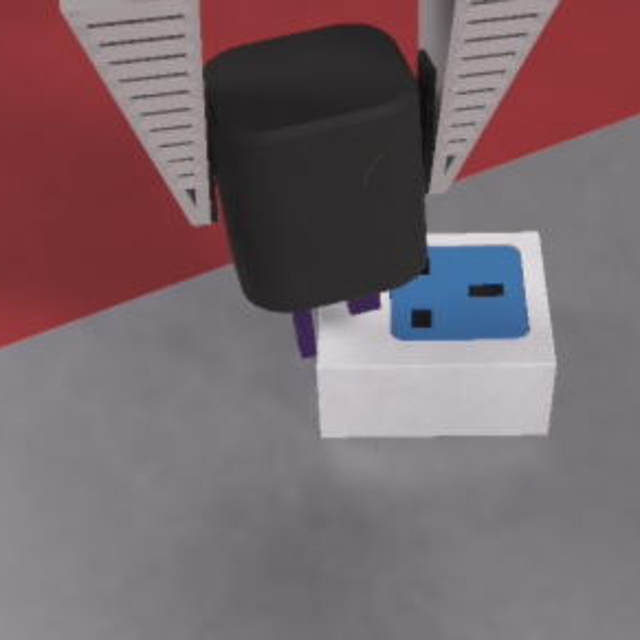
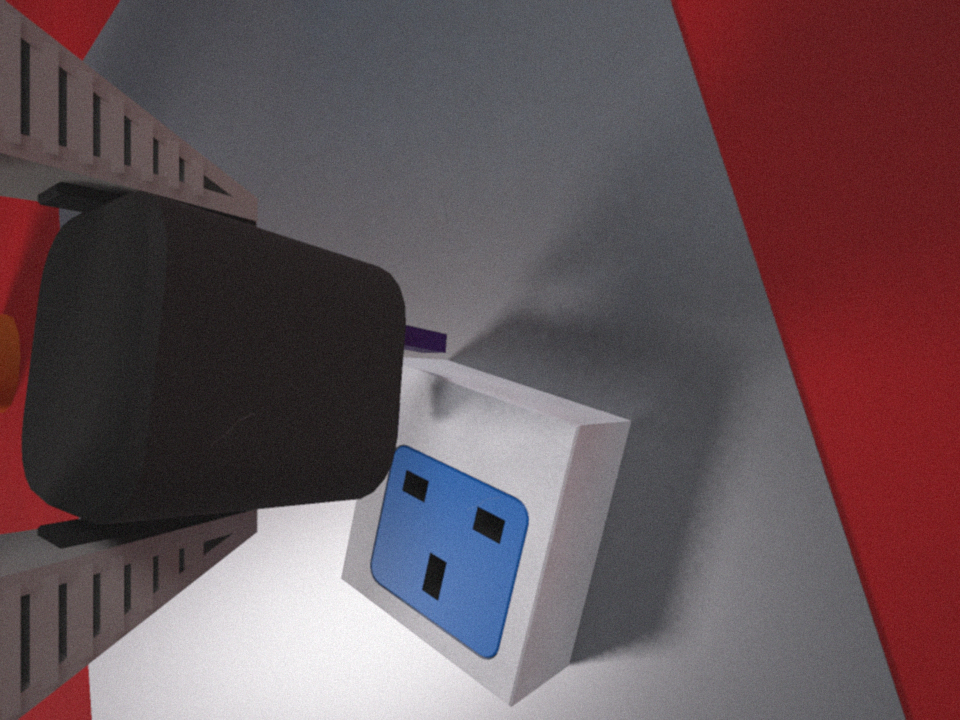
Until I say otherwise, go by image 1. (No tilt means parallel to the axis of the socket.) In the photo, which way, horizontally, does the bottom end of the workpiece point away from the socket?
Right

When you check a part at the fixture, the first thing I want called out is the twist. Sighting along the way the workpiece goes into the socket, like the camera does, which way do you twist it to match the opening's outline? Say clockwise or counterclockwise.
clockwise

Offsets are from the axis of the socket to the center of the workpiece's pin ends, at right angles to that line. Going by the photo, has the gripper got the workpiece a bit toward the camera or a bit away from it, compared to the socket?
A bit toward the camera, 17.6 mm.

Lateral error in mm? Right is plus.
-31.1 mm

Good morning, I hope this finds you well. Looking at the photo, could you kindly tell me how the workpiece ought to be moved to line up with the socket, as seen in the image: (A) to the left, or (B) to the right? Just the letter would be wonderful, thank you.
B
